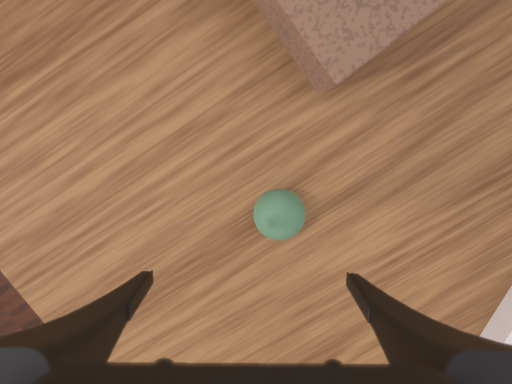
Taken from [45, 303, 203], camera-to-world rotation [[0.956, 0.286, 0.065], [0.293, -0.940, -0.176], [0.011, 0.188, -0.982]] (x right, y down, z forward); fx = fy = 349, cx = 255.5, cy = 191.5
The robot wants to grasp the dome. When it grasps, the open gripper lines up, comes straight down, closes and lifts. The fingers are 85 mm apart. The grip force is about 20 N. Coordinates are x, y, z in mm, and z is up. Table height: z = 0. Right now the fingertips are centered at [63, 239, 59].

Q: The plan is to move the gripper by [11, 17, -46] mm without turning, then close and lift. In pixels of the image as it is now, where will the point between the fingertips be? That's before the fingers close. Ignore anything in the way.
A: [277, 221]

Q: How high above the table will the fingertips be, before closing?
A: 13 mm

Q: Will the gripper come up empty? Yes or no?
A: Yes

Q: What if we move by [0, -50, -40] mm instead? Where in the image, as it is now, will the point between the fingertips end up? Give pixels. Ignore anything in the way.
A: [225, 325]

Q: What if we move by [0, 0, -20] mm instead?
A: [250, 260]

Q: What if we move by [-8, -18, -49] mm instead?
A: [228, 265]

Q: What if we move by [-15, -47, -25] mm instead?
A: [198, 328]

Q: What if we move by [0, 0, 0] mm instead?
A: [250, 277]
